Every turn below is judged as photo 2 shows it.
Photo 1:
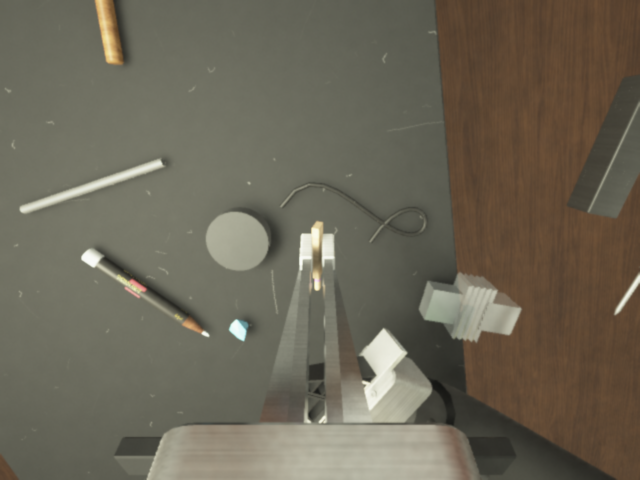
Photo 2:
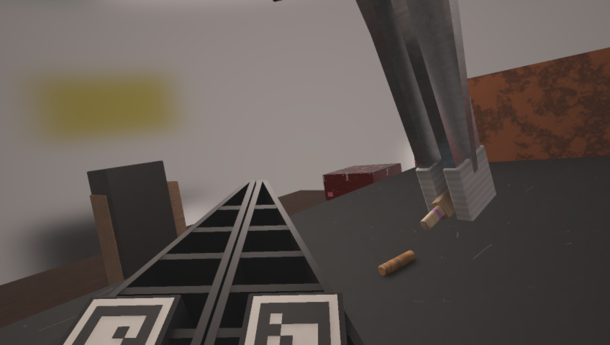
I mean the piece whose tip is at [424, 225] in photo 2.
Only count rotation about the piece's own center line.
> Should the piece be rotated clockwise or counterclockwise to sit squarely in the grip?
Clockwise
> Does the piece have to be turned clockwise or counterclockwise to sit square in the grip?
Clockwise
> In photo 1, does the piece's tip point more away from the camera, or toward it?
Away
